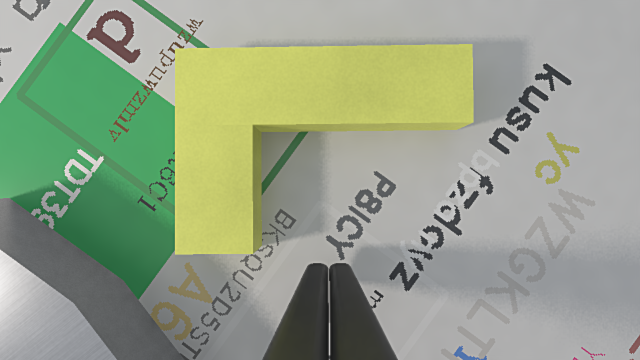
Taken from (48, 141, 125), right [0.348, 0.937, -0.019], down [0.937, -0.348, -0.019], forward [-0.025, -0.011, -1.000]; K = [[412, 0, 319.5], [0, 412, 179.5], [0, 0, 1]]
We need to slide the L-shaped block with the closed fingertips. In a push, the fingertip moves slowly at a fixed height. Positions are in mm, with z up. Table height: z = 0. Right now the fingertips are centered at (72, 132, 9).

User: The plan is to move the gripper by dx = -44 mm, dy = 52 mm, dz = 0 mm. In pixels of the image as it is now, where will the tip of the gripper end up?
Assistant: (445, 66)

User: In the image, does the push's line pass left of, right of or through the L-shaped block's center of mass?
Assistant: Right of it

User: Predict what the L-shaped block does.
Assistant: It slides, and turns counterclockwise by about 20° (seen from above).
